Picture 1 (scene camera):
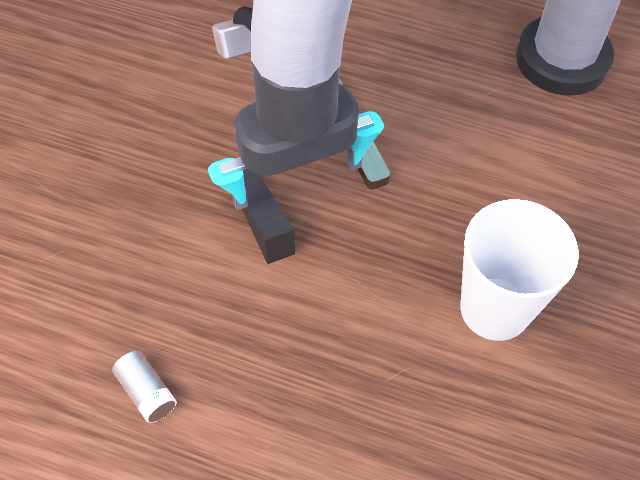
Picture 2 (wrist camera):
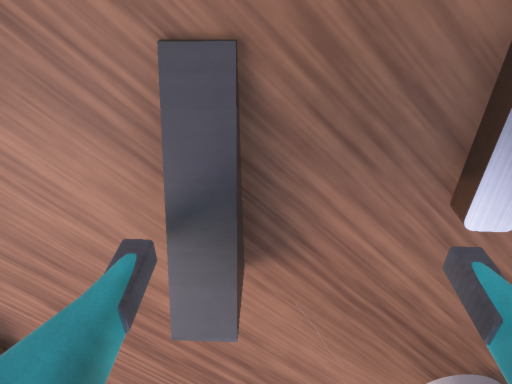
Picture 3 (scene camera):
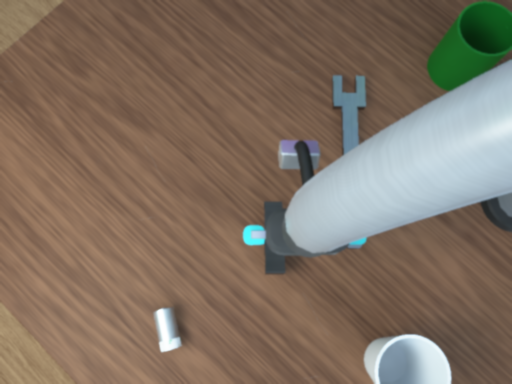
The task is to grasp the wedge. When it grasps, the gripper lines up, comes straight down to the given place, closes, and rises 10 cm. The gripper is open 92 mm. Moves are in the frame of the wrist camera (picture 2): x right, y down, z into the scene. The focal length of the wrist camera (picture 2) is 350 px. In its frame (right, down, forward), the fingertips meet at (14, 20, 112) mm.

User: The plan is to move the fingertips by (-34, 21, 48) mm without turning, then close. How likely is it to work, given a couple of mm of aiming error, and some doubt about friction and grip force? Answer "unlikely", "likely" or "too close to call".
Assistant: likely

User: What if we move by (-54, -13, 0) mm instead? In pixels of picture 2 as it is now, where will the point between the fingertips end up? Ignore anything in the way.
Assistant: (128, 214)
